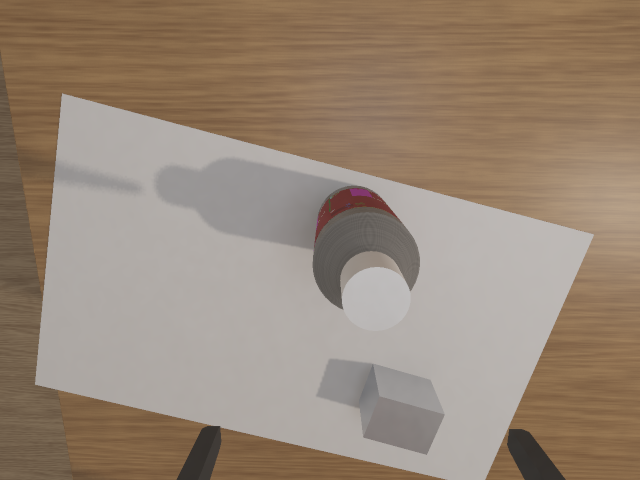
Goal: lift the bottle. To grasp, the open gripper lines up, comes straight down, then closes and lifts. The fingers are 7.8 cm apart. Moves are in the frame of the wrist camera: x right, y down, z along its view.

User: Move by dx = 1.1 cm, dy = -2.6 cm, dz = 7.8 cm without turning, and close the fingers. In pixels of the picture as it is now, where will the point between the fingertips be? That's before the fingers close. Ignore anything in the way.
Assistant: [369, 298]

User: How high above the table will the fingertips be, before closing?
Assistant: 13.1 cm

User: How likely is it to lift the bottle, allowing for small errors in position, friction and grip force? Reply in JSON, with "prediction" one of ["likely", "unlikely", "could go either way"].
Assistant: {"prediction": "likely"}
